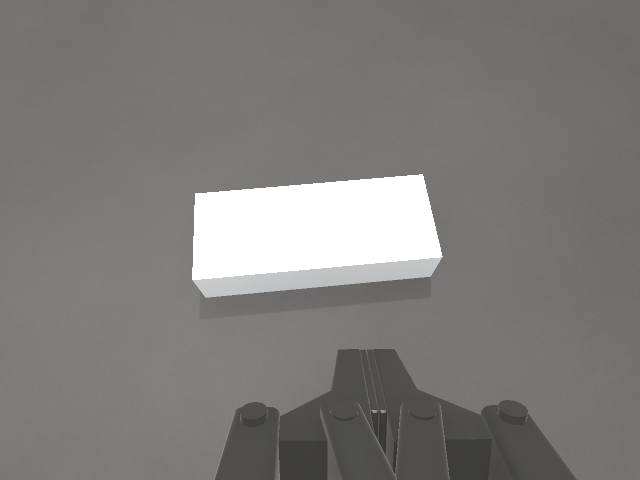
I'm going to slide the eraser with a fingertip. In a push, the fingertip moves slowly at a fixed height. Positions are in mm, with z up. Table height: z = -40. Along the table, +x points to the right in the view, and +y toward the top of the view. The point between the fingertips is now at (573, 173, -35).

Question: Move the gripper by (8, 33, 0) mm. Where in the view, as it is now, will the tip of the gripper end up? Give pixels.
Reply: (391, 242)

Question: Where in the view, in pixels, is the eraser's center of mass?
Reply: (314, 235)

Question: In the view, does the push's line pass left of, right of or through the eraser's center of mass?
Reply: Right of it

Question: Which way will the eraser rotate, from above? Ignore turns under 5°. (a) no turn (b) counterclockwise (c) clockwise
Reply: b

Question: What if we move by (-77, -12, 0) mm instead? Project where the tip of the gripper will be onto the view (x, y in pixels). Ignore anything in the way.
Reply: (15, 430)
